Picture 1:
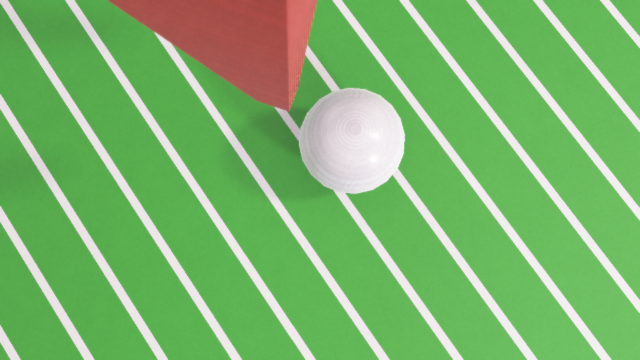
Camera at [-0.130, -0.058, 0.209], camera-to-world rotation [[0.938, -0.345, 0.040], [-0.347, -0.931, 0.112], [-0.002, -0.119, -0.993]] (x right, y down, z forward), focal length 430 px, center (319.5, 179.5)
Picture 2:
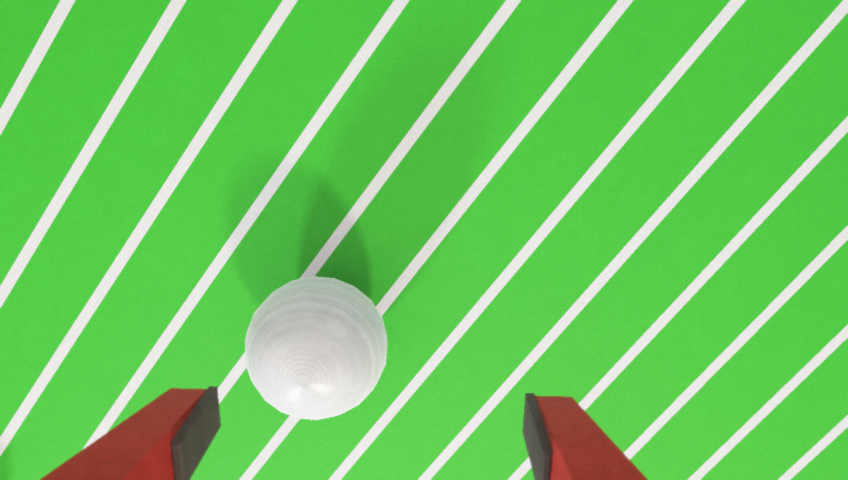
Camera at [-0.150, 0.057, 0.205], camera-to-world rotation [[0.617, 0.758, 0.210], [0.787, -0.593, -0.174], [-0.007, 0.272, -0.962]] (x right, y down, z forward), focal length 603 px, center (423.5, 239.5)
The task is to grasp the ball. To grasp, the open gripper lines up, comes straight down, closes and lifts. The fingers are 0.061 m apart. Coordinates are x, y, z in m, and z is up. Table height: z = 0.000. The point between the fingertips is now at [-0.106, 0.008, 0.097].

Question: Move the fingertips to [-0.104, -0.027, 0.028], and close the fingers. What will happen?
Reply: It's held firmly, and lifts cleanly.

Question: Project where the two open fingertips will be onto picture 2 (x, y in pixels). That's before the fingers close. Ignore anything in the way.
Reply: [217, 352] and [406, 356]

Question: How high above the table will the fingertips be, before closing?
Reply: 0.028 m

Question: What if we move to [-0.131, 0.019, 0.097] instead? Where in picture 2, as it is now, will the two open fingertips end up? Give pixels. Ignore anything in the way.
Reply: [168, 278] and [491, 284]

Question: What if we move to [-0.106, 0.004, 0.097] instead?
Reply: [207, 415] and [509, 421]
